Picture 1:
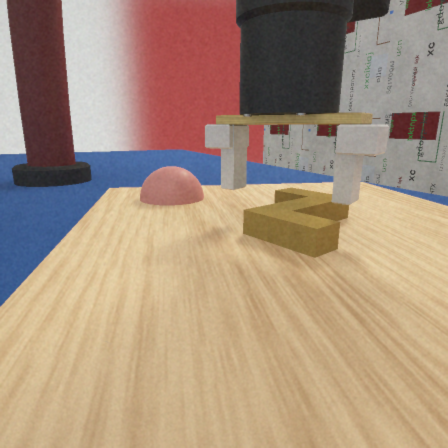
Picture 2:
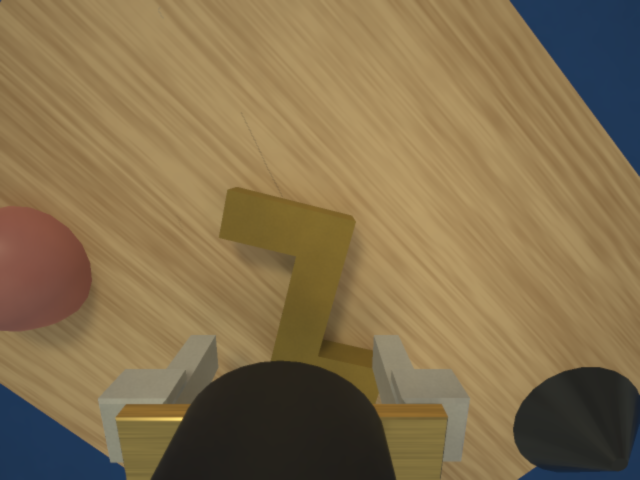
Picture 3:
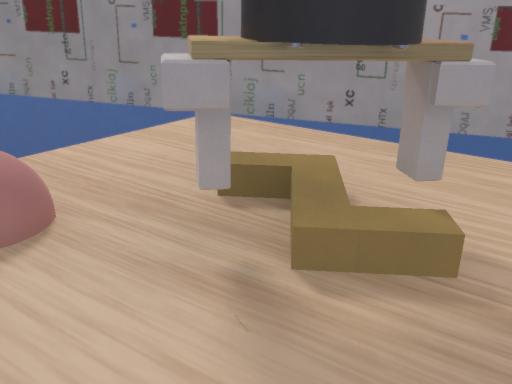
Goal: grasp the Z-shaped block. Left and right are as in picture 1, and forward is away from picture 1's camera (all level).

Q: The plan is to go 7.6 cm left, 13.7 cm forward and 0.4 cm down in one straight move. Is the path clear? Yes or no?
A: No
